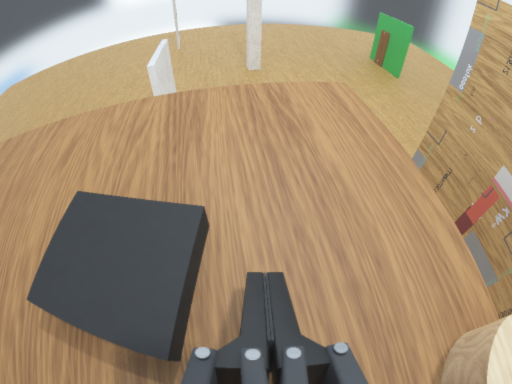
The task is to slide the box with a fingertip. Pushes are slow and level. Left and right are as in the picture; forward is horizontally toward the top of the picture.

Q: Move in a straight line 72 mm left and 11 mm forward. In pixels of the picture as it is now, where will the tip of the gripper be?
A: (134, 262)

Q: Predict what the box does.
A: It slides along with almost no turn.

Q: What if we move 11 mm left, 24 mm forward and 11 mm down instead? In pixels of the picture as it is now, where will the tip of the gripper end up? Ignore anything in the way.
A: (244, 256)
